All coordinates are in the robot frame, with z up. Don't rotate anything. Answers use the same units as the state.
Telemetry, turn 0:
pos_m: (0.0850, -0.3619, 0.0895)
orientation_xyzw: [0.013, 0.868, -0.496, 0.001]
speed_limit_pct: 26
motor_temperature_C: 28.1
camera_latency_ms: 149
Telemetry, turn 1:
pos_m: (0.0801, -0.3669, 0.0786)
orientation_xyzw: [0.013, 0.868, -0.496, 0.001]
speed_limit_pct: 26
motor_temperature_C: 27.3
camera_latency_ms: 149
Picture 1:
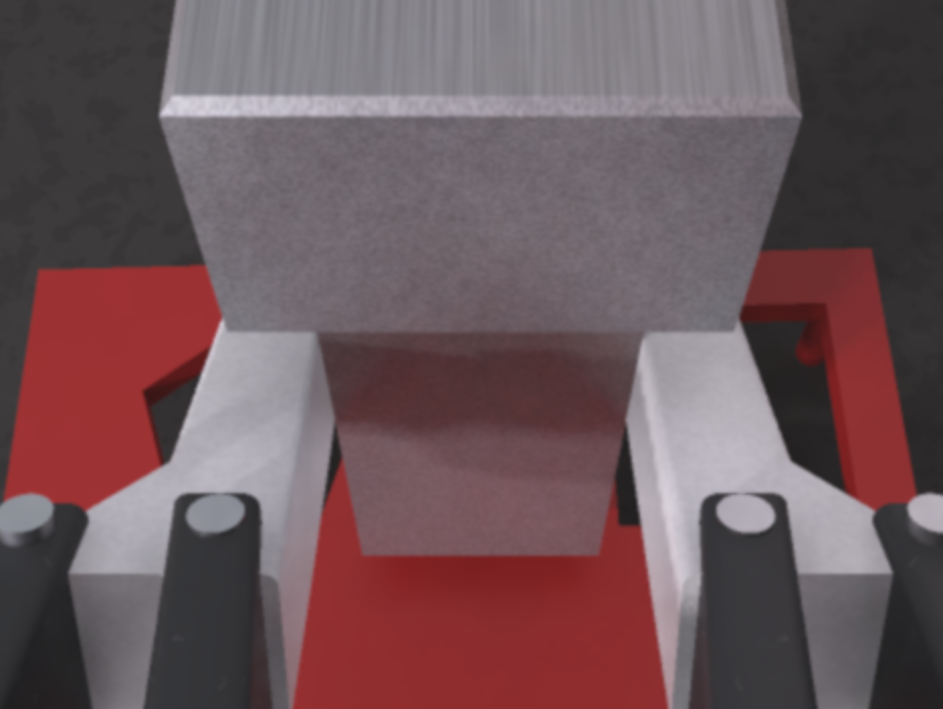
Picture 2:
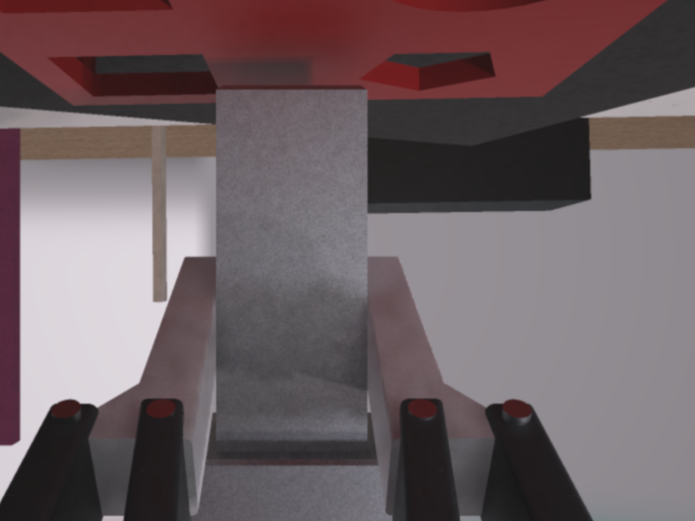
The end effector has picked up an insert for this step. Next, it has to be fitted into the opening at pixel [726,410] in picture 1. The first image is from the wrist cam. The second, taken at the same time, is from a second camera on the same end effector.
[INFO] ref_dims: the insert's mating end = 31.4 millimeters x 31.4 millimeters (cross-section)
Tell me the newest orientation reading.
[0.013, 0.868, -0.496, 0.001]

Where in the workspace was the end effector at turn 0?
(0.0850, -0.3619, 0.0895)

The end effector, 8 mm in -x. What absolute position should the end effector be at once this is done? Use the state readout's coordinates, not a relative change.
(0.0721, -0.3669, 0.0786)
